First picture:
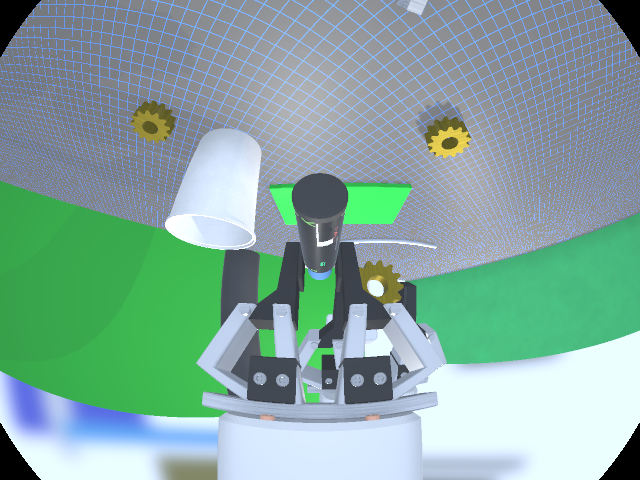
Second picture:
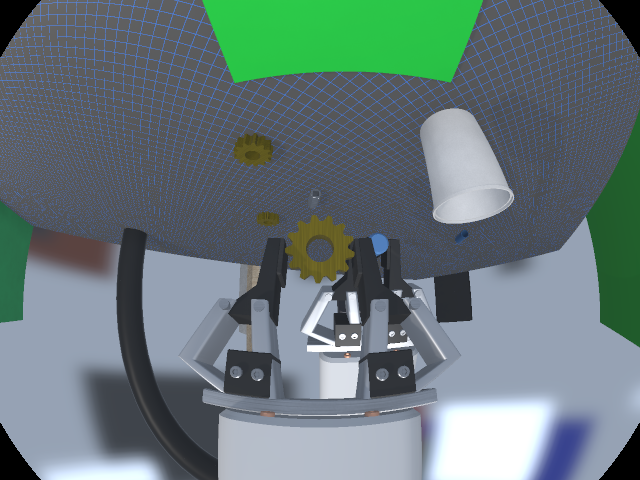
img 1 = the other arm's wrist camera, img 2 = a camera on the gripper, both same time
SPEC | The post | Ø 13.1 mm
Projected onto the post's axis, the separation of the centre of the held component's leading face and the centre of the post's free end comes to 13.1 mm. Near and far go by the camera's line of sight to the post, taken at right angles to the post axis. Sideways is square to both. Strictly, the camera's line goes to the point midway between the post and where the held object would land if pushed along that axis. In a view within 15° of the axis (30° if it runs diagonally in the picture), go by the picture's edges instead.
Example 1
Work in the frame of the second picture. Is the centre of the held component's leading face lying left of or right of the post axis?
Left
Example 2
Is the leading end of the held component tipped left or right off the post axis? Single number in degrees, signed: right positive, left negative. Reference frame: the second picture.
0
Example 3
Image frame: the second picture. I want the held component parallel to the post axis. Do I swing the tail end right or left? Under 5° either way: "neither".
neither
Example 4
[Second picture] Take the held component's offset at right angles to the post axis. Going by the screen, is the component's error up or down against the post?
The error is down on the screen.
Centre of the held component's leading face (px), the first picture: [377, 285]
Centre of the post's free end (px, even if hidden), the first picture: [319, 269]
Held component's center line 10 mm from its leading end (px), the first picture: [374, 289]
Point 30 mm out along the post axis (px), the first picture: [319, 282]
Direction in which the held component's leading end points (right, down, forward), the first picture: [0.00, -0.42, -0.91]
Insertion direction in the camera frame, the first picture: [0.00, -0.43, -0.90]
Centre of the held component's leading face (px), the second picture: [319, 251]
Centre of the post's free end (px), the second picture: [378, 242]
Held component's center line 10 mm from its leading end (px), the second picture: [319, 248]
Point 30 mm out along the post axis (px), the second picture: [394, 231]
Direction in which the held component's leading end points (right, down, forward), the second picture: [0.00, 0.19, 0.98]
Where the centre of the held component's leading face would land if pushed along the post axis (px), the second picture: [319, 254]
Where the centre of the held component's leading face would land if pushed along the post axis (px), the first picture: [383, 280]
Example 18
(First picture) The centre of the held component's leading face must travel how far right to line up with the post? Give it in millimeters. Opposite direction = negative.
-35
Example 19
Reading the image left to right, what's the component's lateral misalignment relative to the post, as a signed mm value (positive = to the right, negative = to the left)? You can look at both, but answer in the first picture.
+35 mm
